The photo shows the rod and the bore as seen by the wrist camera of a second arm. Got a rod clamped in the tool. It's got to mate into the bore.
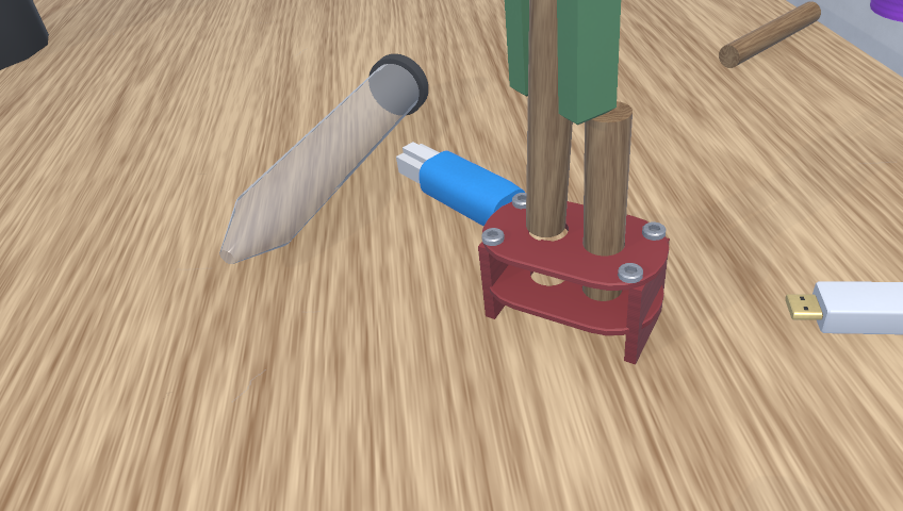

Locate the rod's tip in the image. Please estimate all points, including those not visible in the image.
(545, 224)
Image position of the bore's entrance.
(548, 229)
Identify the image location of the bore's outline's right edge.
(568, 228)
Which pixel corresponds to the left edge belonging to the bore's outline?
(528, 229)
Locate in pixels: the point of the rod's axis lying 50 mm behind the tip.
(553, 38)
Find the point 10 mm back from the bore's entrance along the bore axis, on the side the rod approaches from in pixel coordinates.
(547, 196)
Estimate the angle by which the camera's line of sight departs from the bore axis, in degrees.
53.0°
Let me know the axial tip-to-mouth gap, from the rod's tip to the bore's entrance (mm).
2.0 mm
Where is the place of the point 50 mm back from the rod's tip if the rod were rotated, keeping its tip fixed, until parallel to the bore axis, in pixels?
(539, 29)
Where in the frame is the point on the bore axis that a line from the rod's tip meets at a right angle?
(548, 222)
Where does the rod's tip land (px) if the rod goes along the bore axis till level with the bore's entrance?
(545, 230)
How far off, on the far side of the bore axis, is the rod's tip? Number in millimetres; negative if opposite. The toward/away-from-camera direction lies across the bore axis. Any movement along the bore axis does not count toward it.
-0.6
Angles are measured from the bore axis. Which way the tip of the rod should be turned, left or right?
It should be turned to the right.
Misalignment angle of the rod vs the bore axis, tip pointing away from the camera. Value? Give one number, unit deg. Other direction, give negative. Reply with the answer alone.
+5.0
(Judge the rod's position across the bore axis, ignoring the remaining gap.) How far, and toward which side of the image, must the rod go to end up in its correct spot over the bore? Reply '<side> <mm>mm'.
right 0.6mm
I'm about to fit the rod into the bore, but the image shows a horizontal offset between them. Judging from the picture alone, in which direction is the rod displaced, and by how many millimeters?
Left, 0.6 mm.
